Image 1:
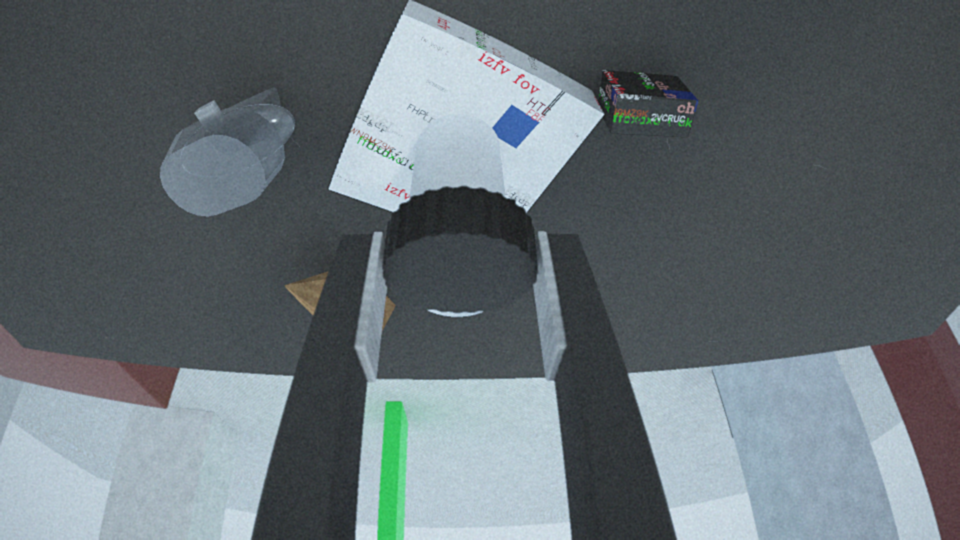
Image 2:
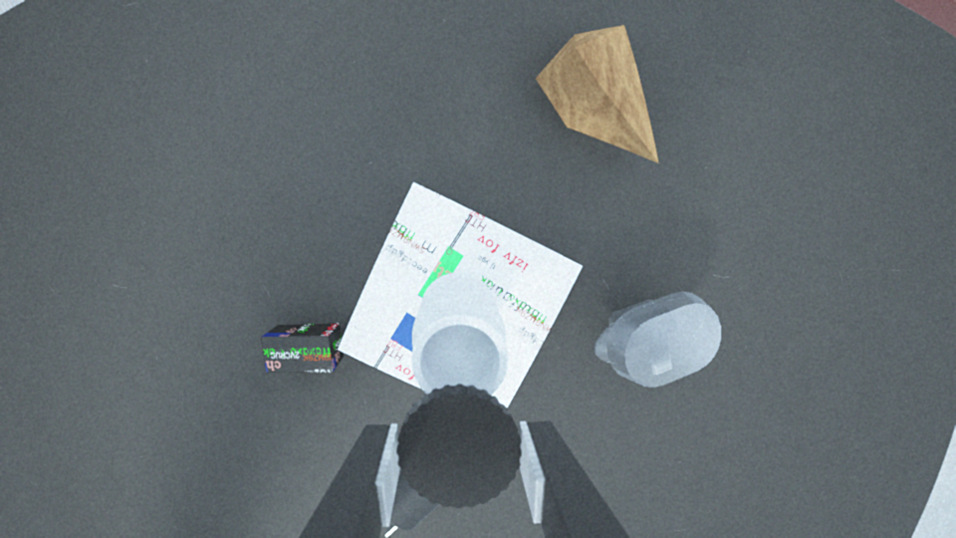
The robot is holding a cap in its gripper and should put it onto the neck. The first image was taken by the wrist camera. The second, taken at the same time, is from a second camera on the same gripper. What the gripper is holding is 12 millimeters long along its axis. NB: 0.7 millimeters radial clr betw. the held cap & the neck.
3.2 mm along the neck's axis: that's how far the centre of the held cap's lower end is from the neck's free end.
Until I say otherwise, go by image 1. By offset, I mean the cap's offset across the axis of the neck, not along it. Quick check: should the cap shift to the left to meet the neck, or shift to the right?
It should shift to the left.
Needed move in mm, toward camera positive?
-23.1 mm
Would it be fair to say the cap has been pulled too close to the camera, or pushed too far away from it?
pulled
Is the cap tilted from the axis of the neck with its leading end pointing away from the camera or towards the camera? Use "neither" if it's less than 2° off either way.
towards
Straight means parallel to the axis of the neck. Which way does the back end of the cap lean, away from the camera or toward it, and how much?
Away from the camera, 10 degrees.
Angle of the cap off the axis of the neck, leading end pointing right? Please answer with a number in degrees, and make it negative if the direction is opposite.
1
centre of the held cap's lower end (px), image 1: (460, 234)
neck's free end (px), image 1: (457, 287)
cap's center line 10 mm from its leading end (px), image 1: (460, 271)
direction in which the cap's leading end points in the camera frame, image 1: [-0.01, -0.85, 0.52]
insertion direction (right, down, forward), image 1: [-0.03, -0.74, 0.67]
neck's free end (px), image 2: (460, 362)
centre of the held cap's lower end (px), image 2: (458, 439)
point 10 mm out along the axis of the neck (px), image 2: (460, 375)
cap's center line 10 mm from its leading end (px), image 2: (459, 451)
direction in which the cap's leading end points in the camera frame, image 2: [-0.06, 0.04, 1.00]
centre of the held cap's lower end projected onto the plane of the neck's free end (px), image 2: (458, 434)
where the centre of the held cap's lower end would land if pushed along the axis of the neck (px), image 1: (460, 225)
